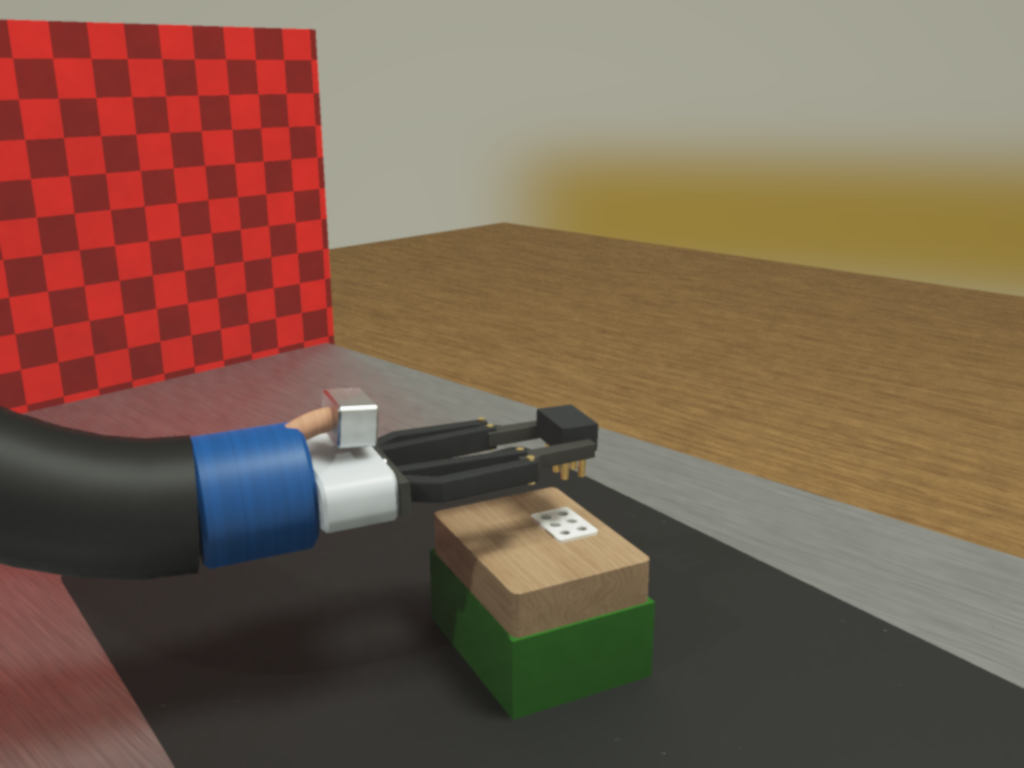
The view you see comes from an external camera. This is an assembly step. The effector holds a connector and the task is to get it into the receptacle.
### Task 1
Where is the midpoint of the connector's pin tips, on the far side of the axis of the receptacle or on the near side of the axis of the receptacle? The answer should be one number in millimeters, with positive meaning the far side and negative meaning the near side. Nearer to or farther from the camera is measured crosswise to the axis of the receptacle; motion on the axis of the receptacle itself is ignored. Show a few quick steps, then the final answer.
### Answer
Bottom at (564, 469), receptacle at (563, 522)
Gap along the axis ≈ 27.4 mm
Pushed straight in, it lands at (564, 508)
Its miss has a component of 13.9 px to the far side
Scale that way ≈ 0.68 px/mm
Offset = 13.9 / 0.68 = 20.4 mm
Answer: +20.4
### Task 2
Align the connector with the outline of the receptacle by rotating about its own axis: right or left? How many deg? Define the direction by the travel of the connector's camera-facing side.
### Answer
3° right
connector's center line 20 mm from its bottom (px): (566, 440)
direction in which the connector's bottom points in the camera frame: [-0.03, 0.95, 0.32]
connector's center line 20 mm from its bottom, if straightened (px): (565, 440)
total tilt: 2°
